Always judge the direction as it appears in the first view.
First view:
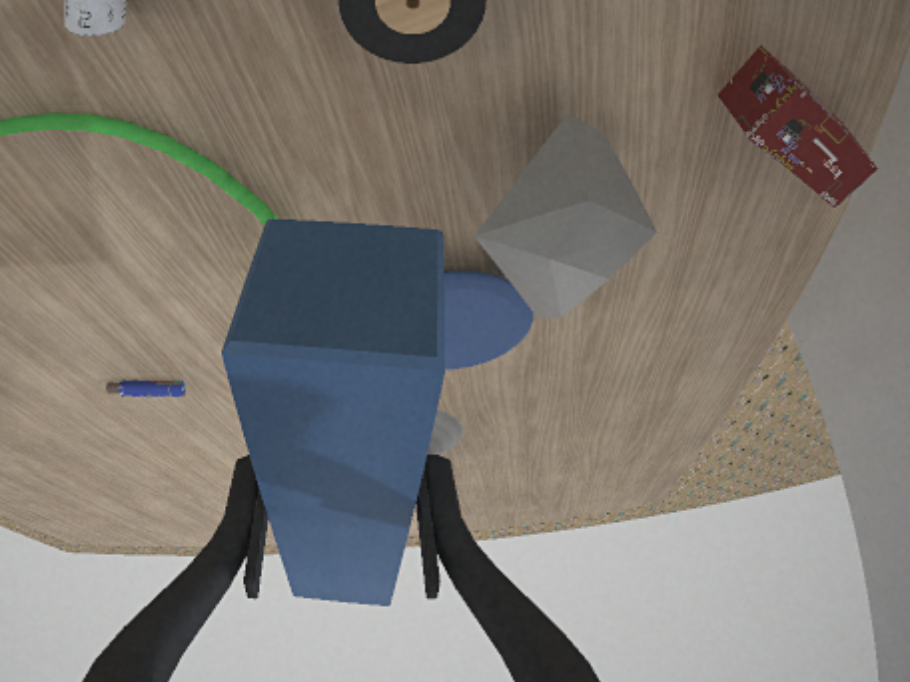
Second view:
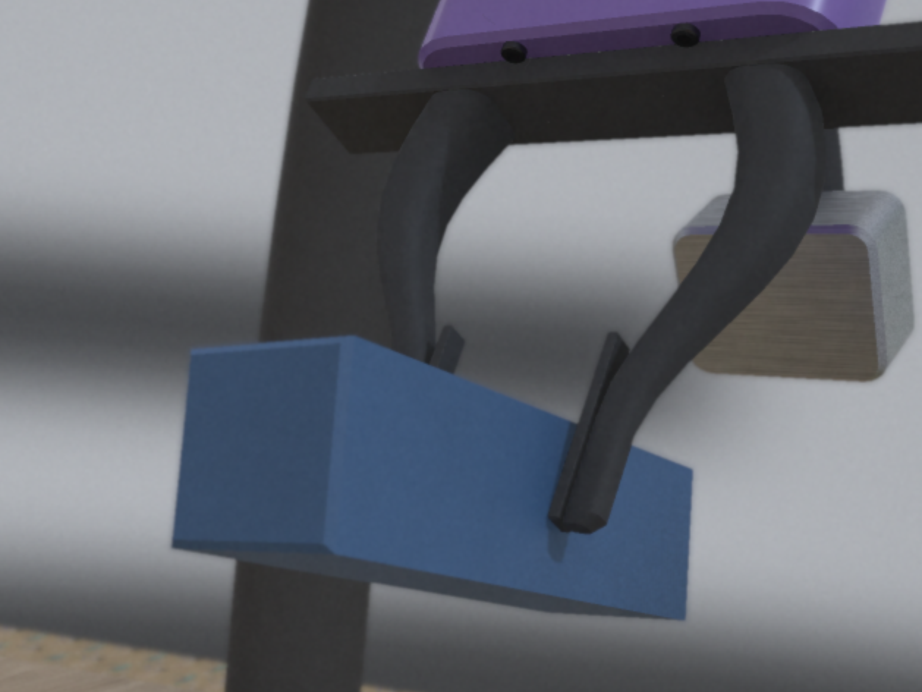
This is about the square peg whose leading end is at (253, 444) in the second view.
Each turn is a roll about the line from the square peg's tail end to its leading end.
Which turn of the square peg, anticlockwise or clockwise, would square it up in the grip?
anticlockwise

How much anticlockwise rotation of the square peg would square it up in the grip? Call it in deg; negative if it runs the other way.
6
